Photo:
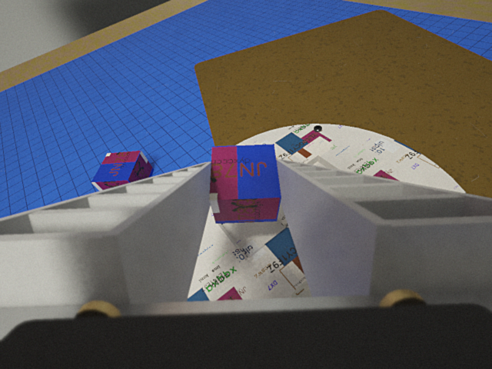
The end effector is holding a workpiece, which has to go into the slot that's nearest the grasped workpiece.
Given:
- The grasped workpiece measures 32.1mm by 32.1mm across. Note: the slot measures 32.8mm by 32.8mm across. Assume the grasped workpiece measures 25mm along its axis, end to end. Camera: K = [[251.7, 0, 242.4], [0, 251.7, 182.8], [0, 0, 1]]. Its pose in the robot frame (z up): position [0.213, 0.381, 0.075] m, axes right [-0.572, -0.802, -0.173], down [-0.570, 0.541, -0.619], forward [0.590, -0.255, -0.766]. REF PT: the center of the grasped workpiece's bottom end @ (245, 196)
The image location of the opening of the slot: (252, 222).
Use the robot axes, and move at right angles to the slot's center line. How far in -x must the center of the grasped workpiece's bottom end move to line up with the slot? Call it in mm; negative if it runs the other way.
-1.4
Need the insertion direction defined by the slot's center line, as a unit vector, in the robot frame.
[0.00, 0.00, -1.00]
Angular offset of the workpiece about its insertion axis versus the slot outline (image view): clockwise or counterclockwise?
clockwise
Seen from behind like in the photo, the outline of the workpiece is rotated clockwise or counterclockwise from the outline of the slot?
clockwise
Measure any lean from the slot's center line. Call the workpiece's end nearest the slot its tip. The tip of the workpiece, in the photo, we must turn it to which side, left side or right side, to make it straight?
right
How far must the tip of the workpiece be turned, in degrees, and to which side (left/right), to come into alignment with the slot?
7 degrees, right
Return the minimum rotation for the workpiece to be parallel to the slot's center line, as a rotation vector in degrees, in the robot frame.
[-4, 9, 0]
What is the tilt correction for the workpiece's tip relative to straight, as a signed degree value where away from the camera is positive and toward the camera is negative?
-7°
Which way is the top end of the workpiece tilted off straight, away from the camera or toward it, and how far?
Toward the camera, 7 degrees
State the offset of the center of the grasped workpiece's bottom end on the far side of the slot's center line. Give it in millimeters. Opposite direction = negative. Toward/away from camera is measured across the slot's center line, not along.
-1.4
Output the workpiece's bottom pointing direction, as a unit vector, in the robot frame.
[0.15, 0.07, -0.99]
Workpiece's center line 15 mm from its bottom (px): (244, 181)
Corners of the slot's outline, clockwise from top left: (218, 220), (256, 193), (287, 224), (246, 256)
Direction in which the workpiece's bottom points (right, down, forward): [0.03, 0.56, 0.83]
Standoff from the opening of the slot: 31.1 mm
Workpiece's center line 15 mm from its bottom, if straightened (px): (240, 179)
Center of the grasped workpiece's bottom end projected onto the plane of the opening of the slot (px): (253, 224)
